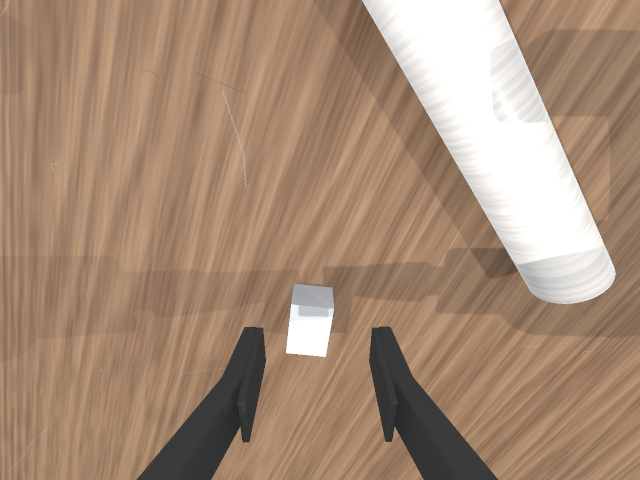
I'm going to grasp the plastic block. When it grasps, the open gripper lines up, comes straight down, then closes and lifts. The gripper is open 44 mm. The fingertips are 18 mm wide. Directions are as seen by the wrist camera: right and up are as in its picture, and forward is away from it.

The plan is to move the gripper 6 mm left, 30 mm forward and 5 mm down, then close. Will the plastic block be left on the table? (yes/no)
yes
